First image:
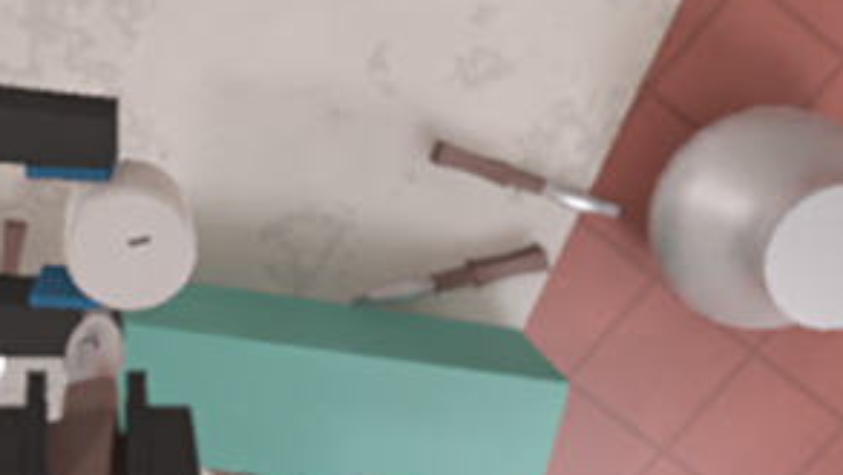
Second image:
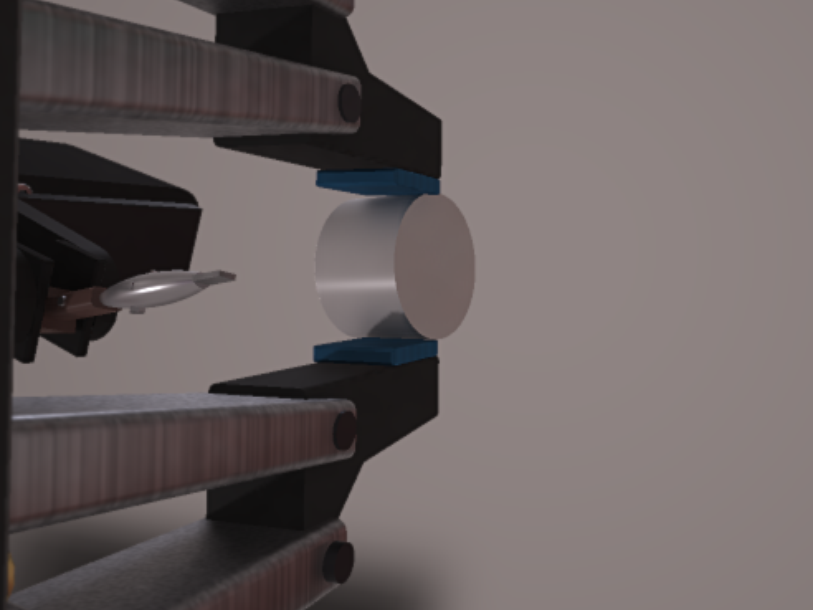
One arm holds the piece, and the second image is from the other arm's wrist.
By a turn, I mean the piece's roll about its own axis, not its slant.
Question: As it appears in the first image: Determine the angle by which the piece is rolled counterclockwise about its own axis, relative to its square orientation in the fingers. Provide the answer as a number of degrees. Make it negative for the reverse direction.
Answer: 13
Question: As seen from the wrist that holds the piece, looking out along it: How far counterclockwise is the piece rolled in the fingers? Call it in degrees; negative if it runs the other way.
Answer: 13
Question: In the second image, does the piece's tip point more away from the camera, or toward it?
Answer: toward
